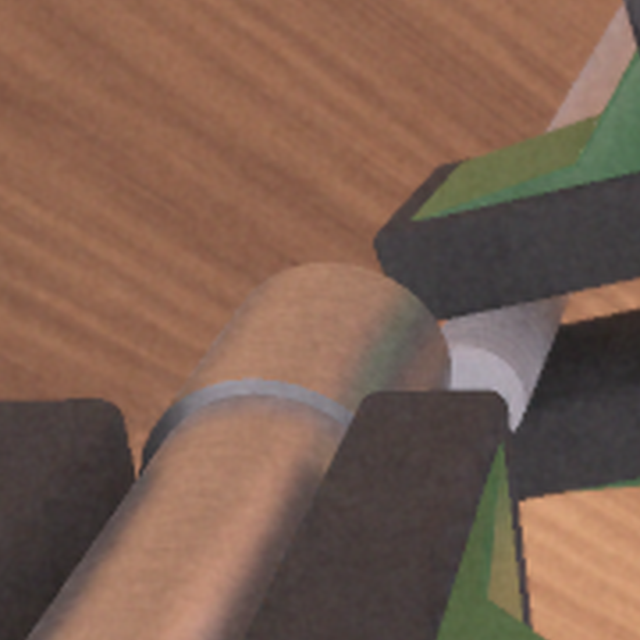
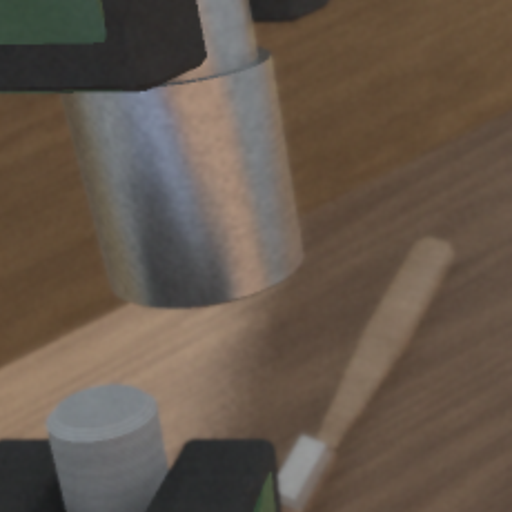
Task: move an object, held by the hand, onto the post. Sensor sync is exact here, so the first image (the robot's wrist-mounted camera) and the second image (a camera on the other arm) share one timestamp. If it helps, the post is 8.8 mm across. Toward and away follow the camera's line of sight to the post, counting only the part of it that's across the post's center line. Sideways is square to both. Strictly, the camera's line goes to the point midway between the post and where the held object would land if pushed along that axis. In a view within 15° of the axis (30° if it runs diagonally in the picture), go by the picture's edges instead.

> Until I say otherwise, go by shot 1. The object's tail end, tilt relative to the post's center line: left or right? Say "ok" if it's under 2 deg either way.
Right
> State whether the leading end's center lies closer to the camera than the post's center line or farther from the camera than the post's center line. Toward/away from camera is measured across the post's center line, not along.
Closer
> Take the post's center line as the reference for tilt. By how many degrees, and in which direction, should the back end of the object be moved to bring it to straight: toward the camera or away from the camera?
1.8°, toward the camera
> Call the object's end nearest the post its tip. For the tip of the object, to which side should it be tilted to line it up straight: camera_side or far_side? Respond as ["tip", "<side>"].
["tip", "far_side"]
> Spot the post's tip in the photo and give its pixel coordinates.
(465, 403)
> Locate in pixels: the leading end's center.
(341, 361)
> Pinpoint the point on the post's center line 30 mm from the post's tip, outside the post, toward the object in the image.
(355, 628)
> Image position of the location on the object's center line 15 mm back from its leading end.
(277, 478)
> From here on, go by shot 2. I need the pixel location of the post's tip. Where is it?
(100, 405)
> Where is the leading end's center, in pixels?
(209, 270)
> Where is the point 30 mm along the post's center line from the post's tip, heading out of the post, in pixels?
(22, 32)
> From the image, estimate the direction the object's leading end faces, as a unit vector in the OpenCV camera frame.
[0.06, 0.88, 0.47]
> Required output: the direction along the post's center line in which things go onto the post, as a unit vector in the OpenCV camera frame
[0.00, 0.89, 0.45]
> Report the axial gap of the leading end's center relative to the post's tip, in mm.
10.7
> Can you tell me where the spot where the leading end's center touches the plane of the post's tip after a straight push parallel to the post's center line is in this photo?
(225, 384)
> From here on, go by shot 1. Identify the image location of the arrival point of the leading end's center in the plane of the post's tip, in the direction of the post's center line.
(382, 301)
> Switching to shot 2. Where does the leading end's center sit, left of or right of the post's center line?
Right
